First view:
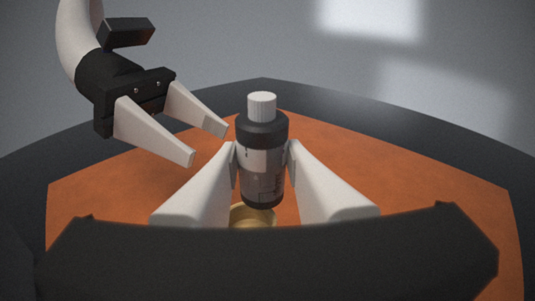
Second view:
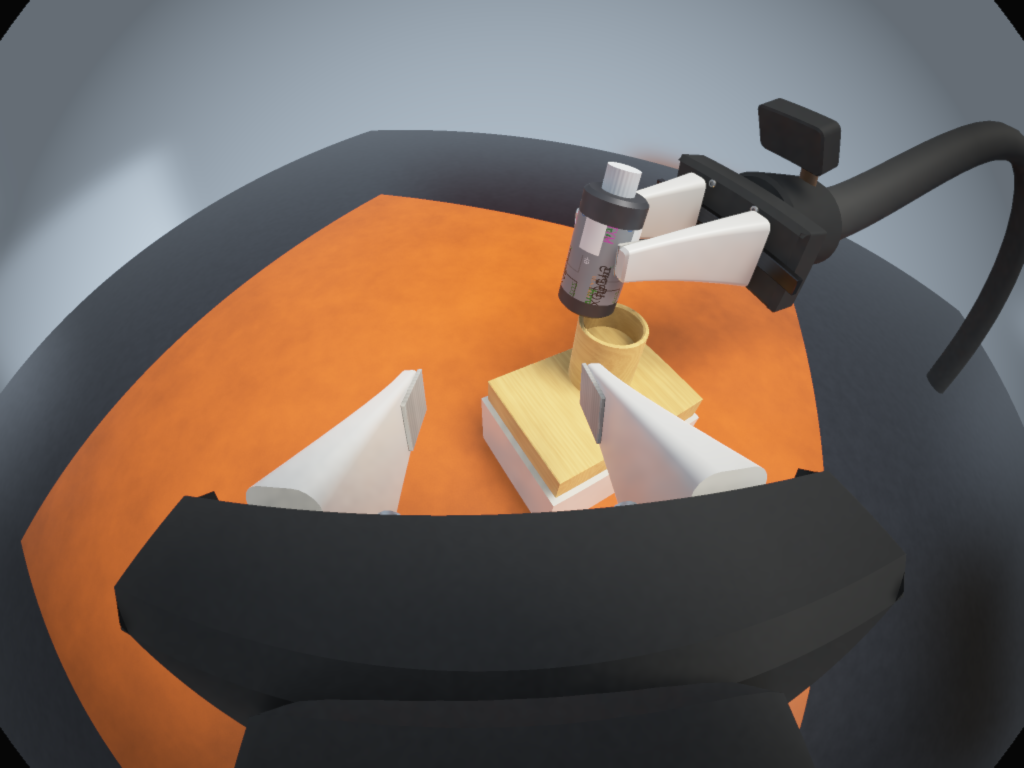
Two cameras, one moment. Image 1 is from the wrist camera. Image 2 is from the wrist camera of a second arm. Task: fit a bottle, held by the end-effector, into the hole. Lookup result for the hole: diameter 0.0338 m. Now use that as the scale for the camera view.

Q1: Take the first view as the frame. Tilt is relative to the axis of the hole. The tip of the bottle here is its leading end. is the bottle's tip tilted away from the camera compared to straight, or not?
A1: yes

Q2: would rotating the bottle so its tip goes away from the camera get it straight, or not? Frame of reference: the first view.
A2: no

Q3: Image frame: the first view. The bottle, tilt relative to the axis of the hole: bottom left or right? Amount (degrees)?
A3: left, 0.2°

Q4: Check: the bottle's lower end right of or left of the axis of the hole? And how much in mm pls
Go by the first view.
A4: right, 10.2 mm

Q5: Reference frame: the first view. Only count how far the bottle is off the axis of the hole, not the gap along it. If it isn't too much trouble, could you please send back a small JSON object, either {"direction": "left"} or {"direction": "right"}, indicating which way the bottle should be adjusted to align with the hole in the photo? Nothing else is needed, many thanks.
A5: {"direction": "left"}

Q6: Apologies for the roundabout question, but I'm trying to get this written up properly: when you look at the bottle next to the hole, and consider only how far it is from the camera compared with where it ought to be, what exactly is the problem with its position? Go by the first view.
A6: It's too far from the camera
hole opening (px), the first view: [248, 218]
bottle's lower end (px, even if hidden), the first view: [262, 195]
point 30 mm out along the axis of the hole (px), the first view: [246, 184]
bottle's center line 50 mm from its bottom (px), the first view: [261, 135]
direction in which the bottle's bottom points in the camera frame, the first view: [-0.01, 0.82, 0.57]
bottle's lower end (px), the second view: [585, 303]
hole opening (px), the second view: [614, 322]
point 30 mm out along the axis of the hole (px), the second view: [626, 276]
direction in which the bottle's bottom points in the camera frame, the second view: [-0.14, 0.69, 0.71]
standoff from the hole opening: 9.2 mm
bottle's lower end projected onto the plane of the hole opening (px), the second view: [583, 316]
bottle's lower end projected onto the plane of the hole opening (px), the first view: [262, 205]
